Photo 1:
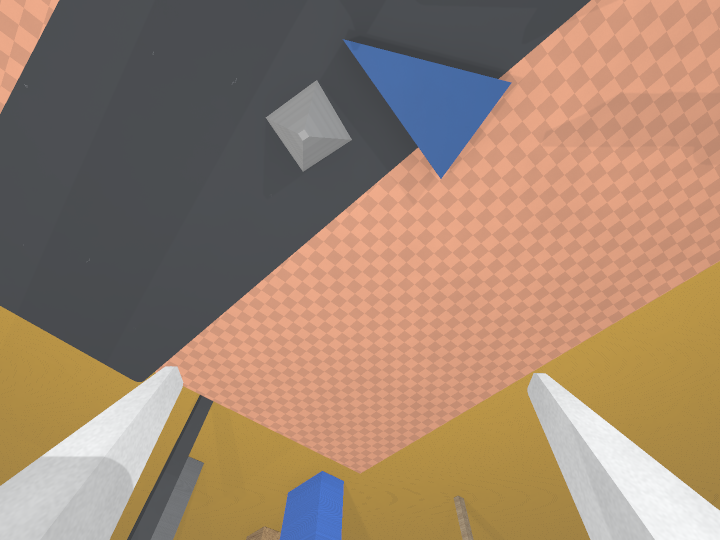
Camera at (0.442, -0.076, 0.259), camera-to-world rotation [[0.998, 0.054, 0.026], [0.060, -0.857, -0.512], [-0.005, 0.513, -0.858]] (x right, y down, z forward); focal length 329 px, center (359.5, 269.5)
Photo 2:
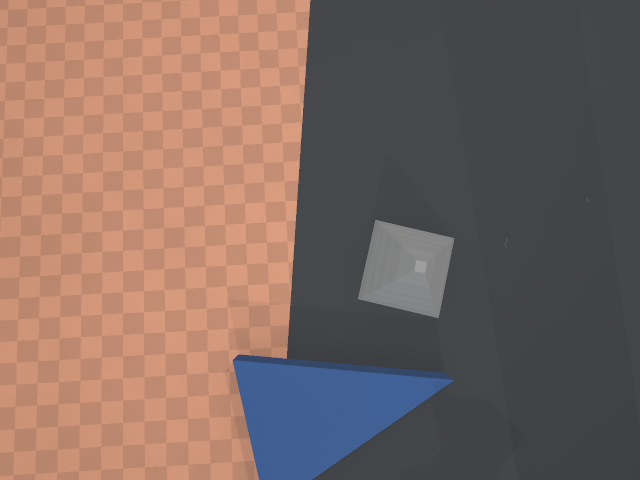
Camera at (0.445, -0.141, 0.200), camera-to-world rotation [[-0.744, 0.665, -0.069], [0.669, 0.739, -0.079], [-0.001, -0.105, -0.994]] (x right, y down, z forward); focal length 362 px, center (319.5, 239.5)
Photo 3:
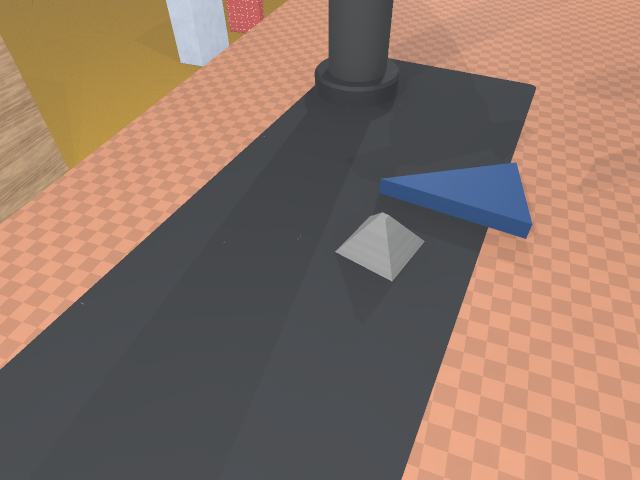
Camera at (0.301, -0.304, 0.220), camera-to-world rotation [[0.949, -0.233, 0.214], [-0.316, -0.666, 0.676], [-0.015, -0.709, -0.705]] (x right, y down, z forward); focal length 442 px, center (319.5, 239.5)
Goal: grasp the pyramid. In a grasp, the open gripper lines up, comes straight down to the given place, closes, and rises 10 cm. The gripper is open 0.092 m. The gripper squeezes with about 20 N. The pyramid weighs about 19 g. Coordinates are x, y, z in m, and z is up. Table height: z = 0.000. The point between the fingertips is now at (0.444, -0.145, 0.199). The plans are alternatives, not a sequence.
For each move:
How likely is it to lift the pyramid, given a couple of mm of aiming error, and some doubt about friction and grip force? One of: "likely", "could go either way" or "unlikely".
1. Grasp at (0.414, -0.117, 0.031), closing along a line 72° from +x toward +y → unlikely
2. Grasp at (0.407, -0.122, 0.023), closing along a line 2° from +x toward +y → unlikely
